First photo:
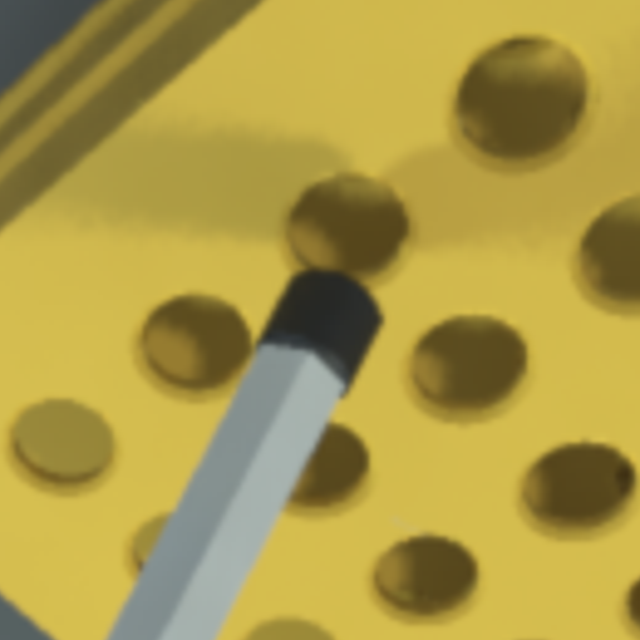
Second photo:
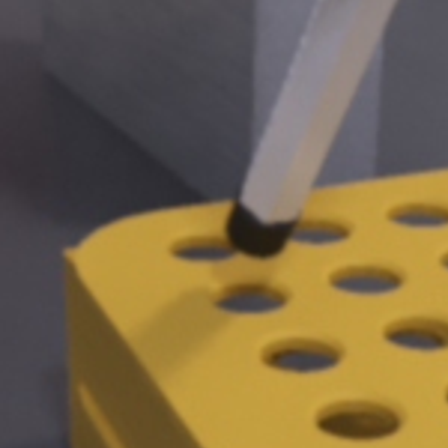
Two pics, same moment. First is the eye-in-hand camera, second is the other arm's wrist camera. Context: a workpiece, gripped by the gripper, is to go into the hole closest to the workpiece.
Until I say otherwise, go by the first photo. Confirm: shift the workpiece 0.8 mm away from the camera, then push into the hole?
Not yet. That move goes the wrong way. Swing the workpiece's back end 19 degrees right and 24 degrees towards the camera, pivoting on its leading end. Move the workpiece 0.8 mm towards the camera. Then push it straight in.
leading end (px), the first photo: [338, 297]
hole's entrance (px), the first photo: [346, 234]
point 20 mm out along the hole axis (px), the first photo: [335, 350]
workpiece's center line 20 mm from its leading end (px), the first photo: [247, 471]
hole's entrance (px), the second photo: [248, 294]
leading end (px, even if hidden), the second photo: [254, 236]
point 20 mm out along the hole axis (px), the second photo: [251, 171]
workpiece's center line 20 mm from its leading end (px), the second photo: [291, 149]
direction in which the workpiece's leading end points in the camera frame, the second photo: [-0.21, 0.51, 0.84]
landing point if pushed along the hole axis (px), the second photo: [253, 295]
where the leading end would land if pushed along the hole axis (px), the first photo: [343, 242]
